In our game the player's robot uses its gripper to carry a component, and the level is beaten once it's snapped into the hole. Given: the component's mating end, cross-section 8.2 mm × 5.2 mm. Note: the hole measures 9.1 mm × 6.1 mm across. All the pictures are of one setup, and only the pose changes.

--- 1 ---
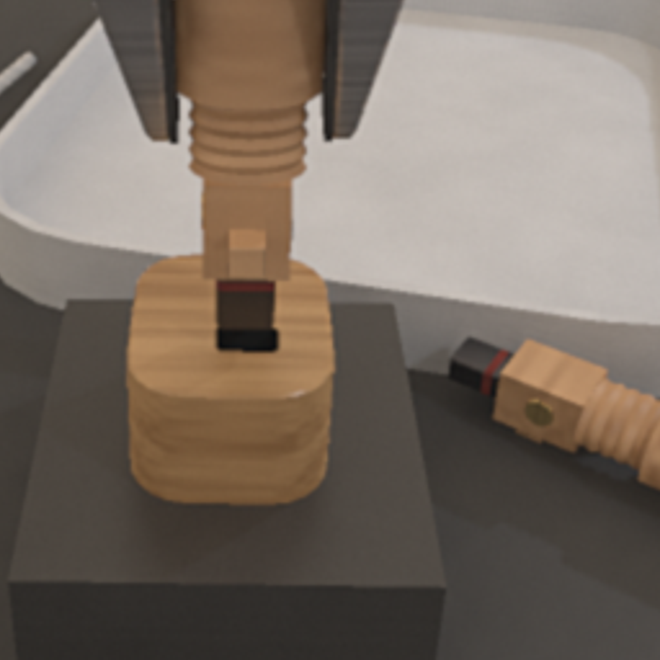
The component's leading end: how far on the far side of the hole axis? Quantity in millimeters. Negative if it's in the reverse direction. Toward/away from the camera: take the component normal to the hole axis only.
-0.2
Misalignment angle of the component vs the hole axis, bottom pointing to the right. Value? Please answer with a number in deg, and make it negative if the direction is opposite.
0.4

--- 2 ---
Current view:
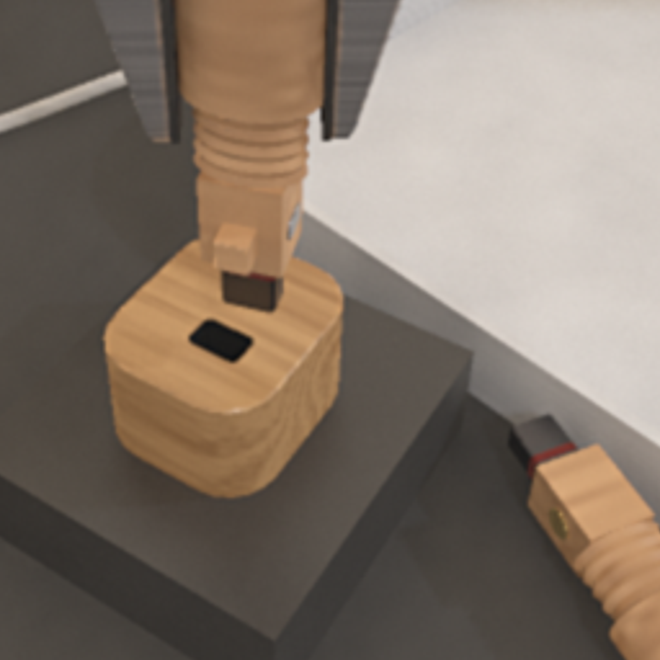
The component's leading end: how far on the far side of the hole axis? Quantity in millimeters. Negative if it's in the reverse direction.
-0.3
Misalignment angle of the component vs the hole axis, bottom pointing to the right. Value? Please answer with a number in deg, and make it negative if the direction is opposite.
0.0

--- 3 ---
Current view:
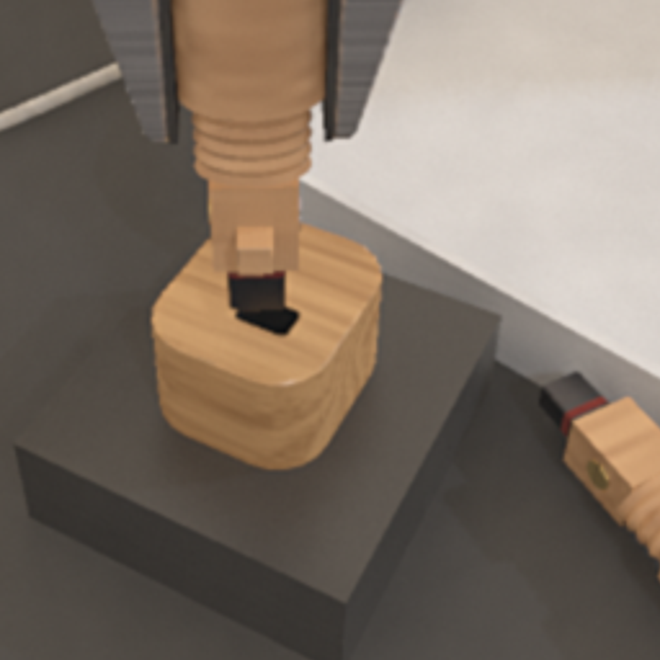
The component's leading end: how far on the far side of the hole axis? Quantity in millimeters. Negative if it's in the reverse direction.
-5.0
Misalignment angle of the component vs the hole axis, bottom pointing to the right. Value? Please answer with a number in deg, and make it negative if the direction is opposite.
0.5
